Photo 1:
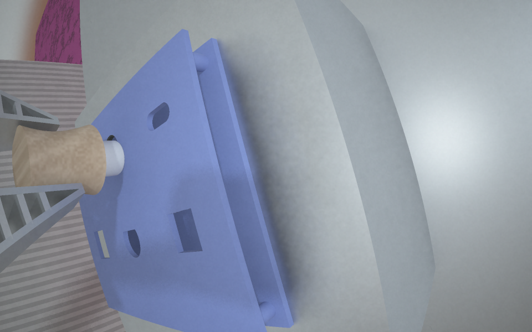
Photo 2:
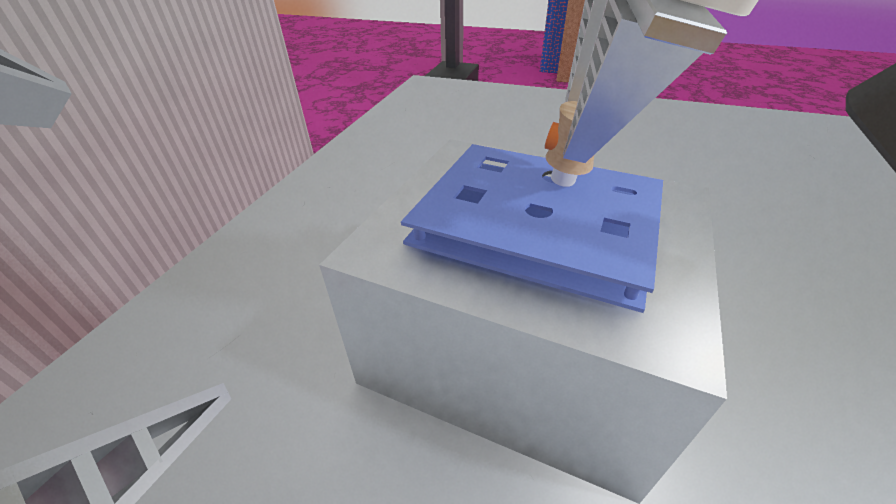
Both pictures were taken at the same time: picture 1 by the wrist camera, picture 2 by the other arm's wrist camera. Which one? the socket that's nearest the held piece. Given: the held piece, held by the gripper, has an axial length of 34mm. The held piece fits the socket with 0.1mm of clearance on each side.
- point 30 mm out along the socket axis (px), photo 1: (30, 159)
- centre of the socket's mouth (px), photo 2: (555, 176)
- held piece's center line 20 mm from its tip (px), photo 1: (63, 162)
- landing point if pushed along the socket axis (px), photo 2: (562, 181)

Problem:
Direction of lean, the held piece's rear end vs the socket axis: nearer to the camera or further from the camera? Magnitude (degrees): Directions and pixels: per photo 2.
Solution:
3° nearer
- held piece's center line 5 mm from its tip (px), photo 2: (565, 171)
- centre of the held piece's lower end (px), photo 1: (115, 157)
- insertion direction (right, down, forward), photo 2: [0.00, 0.76, 0.65]
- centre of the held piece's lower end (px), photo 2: (562, 179)
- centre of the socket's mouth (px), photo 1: (111, 153)
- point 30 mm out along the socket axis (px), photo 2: (565, 117)
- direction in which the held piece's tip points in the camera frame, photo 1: [0.47, -0.08, 0.88]

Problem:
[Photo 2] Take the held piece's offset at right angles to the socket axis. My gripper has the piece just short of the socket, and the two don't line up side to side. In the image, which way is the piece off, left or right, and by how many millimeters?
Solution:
Right, 4 mm
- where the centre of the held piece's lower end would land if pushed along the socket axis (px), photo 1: (117, 157)

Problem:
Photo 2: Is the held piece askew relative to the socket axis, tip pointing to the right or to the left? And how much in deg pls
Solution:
7° left

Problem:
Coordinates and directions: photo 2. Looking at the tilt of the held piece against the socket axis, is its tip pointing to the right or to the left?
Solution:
left
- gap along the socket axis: 1 mm

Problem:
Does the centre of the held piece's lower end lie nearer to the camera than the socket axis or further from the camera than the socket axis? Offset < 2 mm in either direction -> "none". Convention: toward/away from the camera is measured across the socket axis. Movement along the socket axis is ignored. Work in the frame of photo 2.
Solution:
nearer

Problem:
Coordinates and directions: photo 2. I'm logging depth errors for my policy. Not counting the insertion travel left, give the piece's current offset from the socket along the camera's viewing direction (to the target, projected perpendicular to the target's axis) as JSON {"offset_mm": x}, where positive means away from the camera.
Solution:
{"offset_mm": -3}

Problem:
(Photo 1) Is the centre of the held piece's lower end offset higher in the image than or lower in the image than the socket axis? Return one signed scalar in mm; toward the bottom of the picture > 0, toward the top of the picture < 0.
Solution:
+2
